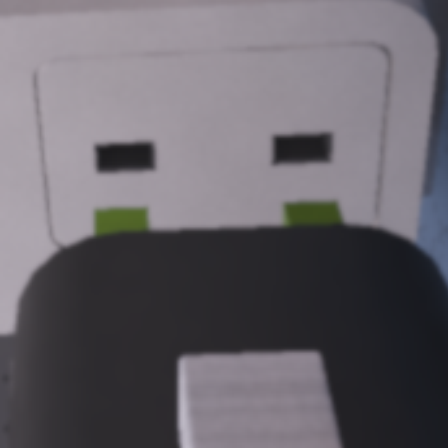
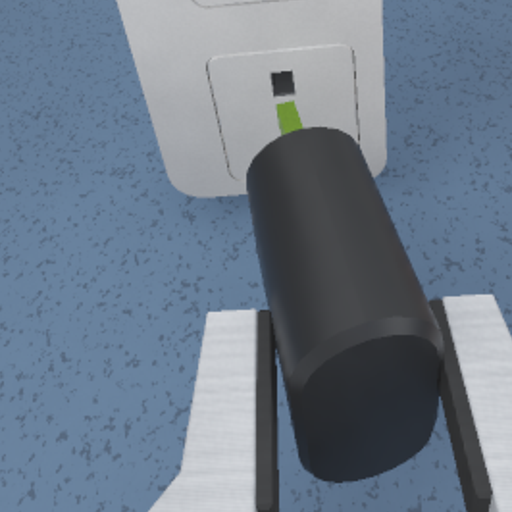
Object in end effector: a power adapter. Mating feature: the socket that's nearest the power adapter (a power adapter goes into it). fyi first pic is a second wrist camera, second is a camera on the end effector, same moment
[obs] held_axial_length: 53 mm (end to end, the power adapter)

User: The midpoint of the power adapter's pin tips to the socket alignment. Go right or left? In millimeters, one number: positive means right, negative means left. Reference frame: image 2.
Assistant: 0
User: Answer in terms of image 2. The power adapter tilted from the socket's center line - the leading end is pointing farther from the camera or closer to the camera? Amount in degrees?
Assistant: 0°
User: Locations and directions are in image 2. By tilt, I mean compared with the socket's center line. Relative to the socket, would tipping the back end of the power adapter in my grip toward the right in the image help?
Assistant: No
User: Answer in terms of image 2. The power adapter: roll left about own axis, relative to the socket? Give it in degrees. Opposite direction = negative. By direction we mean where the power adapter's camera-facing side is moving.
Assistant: -1
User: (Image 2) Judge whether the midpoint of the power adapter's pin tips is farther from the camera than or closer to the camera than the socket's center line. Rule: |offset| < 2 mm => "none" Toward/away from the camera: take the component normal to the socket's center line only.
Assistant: none
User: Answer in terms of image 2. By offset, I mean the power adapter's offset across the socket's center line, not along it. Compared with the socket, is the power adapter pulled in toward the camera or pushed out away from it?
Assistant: Pulled in
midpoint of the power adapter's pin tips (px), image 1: [214, 215]
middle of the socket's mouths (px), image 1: [213, 153]
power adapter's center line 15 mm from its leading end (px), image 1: [231, 310]
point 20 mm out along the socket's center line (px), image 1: [233, 293]
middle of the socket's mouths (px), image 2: [287, 117]
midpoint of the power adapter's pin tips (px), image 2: [289, 146]
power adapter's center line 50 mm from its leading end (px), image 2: [365, 393]
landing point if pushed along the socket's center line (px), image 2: [287, 115]
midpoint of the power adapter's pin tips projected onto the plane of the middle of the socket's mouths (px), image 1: [206, 152]
